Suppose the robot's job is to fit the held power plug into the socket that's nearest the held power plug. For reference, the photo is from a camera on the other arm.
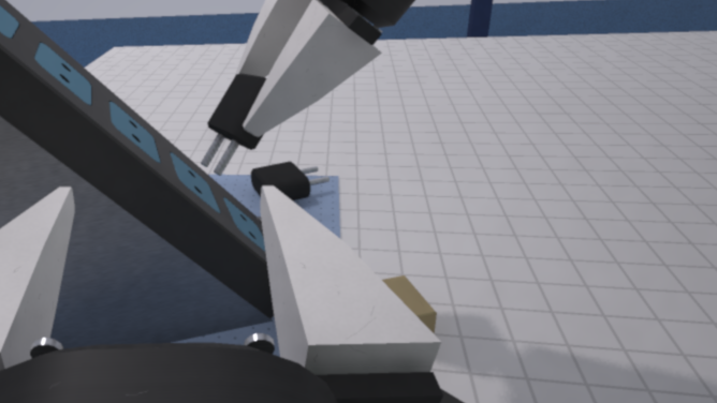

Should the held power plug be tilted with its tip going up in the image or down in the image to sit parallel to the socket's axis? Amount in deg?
Up, 15 degrees

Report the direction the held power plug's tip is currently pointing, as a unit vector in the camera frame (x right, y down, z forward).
[-0.51, 0.86, 0.00]

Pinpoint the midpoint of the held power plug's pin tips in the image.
(210, 169)

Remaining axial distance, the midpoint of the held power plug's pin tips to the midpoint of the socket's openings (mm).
11.0 mm

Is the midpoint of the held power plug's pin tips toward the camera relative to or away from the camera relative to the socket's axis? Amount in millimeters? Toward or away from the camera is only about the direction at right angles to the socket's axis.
Can't tell exactly from this view: probably between 14.0 mm toward and 2.0 mm toward. I'd look again from closer, or from another side.

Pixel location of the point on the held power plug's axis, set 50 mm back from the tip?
(260, 85)

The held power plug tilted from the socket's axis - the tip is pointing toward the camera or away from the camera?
Toward

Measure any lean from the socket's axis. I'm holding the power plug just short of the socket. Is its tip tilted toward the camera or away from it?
Toward the camera.

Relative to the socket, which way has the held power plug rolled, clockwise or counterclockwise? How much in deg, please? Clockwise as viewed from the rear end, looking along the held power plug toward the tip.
0 degrees

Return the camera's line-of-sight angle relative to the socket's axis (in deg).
78 degrees

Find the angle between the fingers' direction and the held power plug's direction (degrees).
22 degrees

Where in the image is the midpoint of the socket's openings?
(194, 181)

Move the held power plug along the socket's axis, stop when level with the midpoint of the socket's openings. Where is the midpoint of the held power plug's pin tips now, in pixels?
(194, 184)
